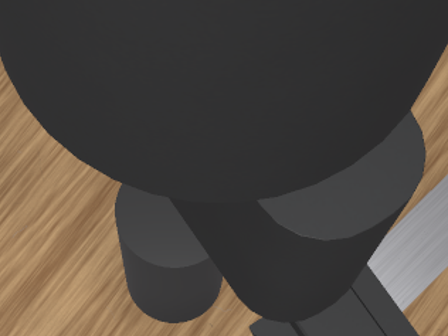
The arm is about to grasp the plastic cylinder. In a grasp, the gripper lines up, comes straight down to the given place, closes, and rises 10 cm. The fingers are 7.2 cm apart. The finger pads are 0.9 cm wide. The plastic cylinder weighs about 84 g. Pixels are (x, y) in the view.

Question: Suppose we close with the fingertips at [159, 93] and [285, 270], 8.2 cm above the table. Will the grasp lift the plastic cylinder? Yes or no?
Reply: No
